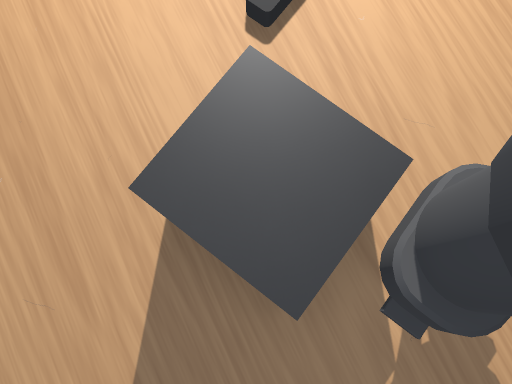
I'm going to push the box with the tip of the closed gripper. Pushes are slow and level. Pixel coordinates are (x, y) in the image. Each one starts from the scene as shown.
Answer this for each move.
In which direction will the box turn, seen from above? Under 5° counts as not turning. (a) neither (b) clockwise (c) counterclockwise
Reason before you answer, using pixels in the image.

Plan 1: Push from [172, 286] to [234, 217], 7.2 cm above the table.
Center of mass: [269, 193]
Looking along the push, its line passes 0.1 cm left of the center of mass.
That leaves almost no lever to turn it.
Answer: a

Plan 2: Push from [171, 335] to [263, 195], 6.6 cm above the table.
Center of mass: [269, 193]
The line of the push goes through the center of mass.
That leaves almost no lever to turn it.
Answer: a
